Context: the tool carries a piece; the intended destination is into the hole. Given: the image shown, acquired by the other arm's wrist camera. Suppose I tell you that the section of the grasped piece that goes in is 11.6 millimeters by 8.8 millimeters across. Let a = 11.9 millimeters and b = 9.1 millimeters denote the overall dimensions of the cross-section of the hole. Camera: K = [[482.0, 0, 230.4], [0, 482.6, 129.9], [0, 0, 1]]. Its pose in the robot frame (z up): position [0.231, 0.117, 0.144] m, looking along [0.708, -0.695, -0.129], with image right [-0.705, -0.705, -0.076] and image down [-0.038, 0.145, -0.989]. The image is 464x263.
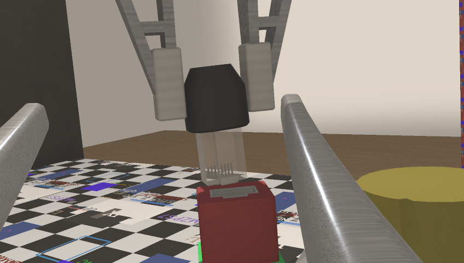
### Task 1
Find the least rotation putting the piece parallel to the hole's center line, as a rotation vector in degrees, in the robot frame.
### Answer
[2, -2, 0]
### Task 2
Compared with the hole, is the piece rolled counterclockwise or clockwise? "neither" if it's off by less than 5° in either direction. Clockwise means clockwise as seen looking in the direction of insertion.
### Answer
counterclockwise
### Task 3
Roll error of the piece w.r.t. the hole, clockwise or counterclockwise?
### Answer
counterclockwise
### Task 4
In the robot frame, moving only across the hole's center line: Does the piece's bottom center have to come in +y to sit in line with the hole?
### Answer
no
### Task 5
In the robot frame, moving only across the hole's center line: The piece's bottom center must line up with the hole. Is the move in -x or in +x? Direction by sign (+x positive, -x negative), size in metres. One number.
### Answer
-0.0016
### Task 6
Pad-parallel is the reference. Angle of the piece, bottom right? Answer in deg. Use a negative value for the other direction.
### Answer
+2.5
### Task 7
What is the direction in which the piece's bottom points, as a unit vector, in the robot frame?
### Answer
[-0.03, -0.03, -1.00]
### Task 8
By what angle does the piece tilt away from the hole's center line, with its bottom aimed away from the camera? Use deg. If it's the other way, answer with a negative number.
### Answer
-0.2
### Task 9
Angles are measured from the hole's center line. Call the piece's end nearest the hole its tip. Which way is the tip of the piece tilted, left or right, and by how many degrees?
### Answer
Right, 2.4 degrees
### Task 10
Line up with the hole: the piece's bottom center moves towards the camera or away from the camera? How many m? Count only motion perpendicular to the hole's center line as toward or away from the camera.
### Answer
0.0000 m
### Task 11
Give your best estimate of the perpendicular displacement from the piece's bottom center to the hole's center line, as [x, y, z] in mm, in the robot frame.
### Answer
[-1.6, -1.7, 0.0]
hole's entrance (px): (233, 191)
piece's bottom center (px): (224, 180)
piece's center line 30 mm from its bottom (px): (211, 73)
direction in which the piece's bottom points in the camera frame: [0.12, 0.98, 0.13]
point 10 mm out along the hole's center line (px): (230, 156)
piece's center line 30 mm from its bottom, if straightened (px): (215, 73)
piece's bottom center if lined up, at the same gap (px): (232, 179)
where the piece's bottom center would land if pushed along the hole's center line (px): (225, 192)
